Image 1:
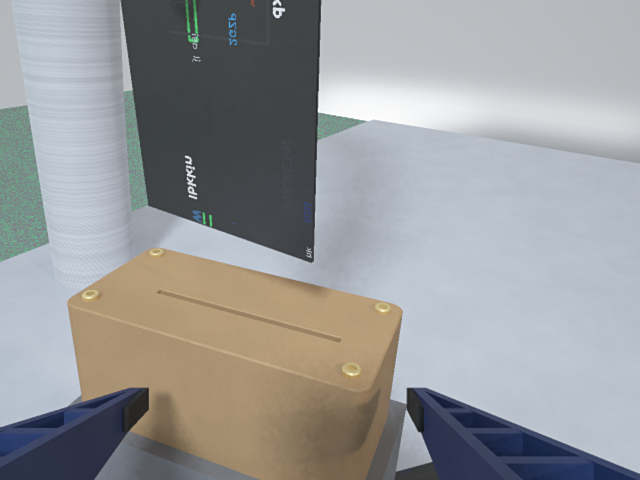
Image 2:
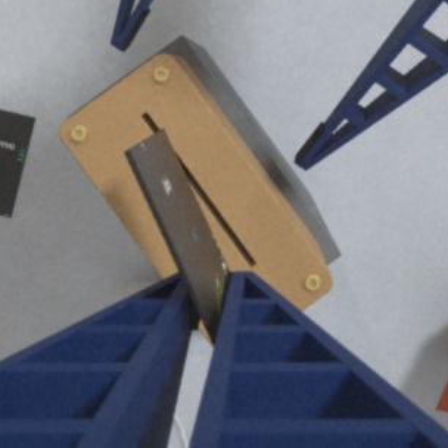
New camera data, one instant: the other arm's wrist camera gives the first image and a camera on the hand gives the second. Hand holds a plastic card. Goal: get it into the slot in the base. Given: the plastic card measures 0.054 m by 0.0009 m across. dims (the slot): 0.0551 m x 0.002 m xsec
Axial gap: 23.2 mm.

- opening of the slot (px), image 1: (243, 313)
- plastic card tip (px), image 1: (223, 231)
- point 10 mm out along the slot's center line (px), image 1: (244, 281)
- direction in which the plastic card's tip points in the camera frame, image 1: [-0.03, 0.88, 0.47]
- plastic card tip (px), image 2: (205, 222)
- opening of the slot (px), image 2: (198, 190)
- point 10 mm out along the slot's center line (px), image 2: (196, 195)
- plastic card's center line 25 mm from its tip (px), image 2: (206, 241)
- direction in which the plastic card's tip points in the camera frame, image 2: [-0.09, 0.06, 0.99]
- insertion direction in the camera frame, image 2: [-0.02, 0.02, 1.00]
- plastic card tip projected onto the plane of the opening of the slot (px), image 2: (210, 205)
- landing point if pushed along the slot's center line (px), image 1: (224, 308)
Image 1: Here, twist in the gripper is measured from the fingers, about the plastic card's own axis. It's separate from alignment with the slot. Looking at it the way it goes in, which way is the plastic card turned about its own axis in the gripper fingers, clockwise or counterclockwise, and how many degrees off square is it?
25° counterclockwise
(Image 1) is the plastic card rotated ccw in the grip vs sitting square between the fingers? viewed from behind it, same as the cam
yes
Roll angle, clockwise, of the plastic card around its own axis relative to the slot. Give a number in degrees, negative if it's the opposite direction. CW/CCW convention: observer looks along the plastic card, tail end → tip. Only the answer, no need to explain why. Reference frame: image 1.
11
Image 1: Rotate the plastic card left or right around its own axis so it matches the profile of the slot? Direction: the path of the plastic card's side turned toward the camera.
right
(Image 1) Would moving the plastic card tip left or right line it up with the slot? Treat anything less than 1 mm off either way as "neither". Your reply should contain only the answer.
right
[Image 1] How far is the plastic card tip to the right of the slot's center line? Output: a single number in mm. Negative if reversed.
-5.2
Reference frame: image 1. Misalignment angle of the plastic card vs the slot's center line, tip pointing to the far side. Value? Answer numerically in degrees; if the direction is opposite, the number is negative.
4
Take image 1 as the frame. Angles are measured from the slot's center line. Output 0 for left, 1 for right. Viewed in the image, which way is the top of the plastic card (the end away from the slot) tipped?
0
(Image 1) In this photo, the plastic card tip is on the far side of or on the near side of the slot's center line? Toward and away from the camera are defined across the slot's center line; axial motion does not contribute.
far side
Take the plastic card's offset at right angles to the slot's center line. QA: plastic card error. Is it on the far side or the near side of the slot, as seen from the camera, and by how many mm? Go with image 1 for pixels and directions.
Far side, 2.7 mm
